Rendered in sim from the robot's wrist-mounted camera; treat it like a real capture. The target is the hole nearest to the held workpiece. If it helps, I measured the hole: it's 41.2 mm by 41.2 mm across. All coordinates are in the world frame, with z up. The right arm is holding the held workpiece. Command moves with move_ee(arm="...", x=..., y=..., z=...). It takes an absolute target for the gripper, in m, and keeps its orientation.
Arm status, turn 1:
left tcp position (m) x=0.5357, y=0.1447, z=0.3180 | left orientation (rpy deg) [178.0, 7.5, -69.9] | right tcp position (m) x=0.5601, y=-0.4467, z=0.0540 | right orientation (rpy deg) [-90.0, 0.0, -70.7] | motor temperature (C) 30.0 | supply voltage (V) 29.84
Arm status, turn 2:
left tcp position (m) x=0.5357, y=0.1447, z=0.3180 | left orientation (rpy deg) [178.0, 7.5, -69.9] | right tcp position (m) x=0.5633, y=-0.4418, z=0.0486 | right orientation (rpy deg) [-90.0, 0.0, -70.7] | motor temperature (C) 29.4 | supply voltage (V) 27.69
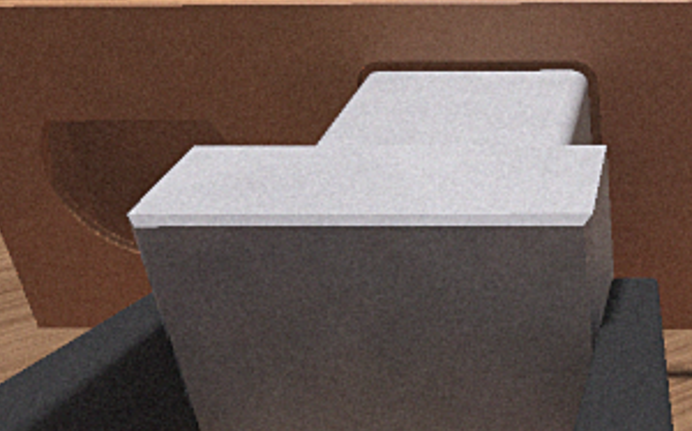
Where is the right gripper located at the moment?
x=0.5633, y=-0.4418, z=0.0486

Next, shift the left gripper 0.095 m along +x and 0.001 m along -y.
move_ee(arm="left", x=0.6307, y=0.1437, z=0.3180)
